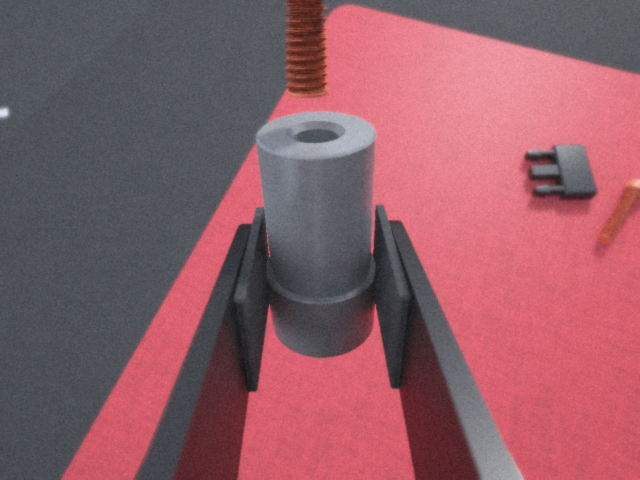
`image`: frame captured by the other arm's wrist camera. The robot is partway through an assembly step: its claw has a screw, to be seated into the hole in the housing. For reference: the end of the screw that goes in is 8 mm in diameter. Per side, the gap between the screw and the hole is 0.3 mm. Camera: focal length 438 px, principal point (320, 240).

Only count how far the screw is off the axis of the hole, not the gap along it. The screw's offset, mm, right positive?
-1 mm

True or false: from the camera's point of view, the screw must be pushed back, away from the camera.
False

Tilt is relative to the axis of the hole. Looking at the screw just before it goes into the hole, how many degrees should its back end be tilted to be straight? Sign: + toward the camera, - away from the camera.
+6°

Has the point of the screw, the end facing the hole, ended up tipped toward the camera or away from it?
Toward the camera
